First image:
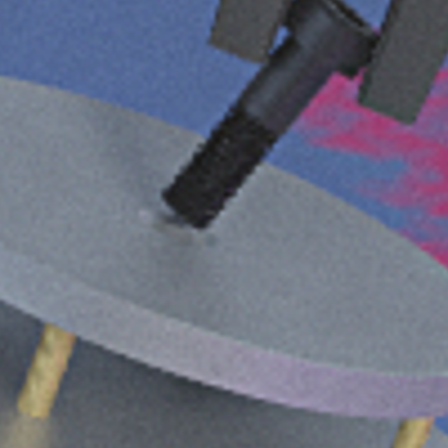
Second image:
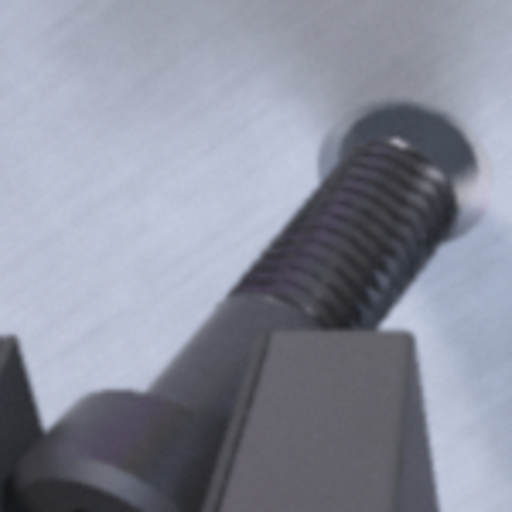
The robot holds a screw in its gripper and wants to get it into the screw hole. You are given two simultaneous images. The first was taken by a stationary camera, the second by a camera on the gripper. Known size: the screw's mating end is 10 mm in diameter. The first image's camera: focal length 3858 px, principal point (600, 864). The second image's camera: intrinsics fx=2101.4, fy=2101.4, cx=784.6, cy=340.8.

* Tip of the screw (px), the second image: (401, 189)
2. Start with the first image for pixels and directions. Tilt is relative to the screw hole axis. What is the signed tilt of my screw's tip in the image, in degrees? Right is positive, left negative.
-18°
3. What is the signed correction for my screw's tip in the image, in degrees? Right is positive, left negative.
18°
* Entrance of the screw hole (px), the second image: (406, 176)
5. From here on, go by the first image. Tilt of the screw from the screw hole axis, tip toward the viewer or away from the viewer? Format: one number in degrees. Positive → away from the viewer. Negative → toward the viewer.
-1
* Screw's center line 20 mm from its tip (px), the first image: (259, 117)
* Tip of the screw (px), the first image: (183, 212)
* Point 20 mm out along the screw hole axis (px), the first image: (220, 114)
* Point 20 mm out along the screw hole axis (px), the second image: (368, 333)
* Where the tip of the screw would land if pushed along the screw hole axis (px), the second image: (407, 167)
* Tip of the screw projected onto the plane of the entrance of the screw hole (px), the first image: (176, 229)
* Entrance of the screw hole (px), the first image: (178, 228)
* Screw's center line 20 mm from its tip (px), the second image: (276, 346)
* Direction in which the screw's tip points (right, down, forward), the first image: [-0.64, 0.71, 0.29]
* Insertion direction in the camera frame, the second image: [-0.01, -0.61, 0.79]
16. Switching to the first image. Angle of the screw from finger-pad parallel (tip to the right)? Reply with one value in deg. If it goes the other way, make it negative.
-18
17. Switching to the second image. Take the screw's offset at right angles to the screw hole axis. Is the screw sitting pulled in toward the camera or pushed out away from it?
Pulled in toward the camera, 1 mm.
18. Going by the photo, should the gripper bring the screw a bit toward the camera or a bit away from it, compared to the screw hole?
A bit away from the camera, 1 mm.
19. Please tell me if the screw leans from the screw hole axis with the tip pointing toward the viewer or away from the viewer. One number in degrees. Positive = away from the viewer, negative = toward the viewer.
-6
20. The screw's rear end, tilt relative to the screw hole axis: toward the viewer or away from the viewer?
Away
